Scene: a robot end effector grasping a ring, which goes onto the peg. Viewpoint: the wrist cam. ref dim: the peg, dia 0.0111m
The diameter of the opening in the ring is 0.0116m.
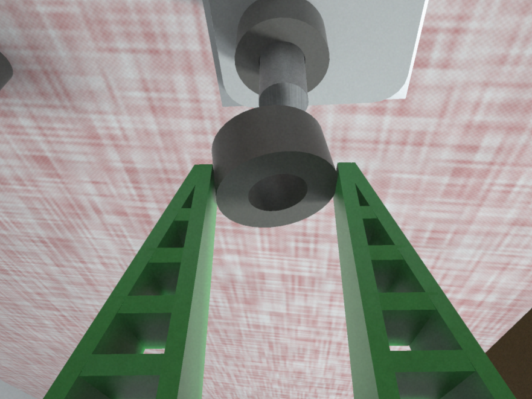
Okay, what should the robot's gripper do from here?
Swing the ring's back end 9 degrees left, pivoting on its leading end. Move the ring 3.5 mm right and 2.5 mm closer to the camera. Then slide it straight on.
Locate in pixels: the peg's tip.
(283, 103)
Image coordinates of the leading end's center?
(268, 147)
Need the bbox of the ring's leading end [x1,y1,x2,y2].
[211, 104, 322, 182]
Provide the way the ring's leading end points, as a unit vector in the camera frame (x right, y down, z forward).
[-0.17, -0.76, 0.63]
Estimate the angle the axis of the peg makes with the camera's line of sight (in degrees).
39
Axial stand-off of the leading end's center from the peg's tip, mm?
11.4 mm
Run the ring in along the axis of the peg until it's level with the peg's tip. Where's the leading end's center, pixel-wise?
(268, 111)
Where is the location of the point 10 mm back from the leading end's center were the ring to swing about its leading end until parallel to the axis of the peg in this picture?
(268, 184)
